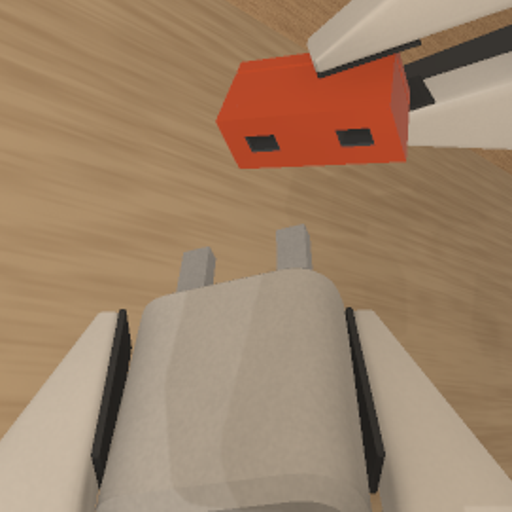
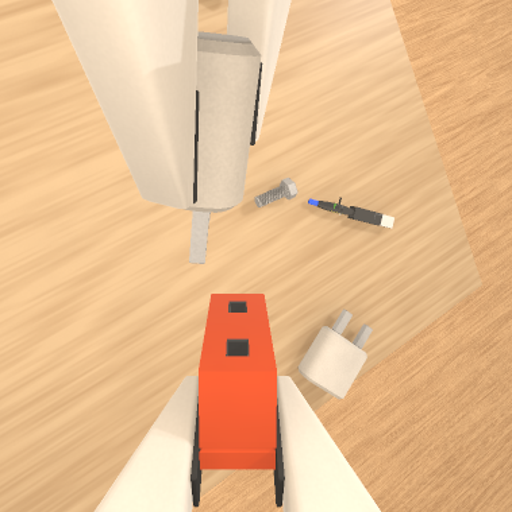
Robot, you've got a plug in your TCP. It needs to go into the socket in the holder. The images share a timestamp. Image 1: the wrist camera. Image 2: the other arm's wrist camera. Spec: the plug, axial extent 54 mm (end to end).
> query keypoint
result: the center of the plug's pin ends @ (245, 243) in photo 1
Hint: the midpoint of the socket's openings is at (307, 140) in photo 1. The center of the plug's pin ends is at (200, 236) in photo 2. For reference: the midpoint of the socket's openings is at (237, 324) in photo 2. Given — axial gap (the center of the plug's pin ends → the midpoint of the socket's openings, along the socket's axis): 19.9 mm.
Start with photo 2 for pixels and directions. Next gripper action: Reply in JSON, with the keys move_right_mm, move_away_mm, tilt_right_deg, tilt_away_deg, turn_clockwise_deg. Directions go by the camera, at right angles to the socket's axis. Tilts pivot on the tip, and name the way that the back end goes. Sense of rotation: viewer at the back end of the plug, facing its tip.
{"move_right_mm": 9.8, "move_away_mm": -14.3, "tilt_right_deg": -5, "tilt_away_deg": 16, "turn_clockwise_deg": 2}
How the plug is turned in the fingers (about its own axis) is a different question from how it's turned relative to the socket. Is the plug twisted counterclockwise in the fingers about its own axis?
yes
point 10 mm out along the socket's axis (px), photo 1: (298, 174)
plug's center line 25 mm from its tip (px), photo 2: (207, 153)
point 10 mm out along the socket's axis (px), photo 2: (237, 287)
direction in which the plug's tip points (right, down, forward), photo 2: [-0.11, 0.91, 0.40]
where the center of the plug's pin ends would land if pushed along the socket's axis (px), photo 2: (201, 302)
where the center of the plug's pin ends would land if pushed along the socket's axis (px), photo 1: (266, 174)
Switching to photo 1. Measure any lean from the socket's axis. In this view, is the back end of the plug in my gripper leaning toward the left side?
No
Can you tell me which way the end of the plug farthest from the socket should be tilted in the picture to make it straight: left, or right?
Left
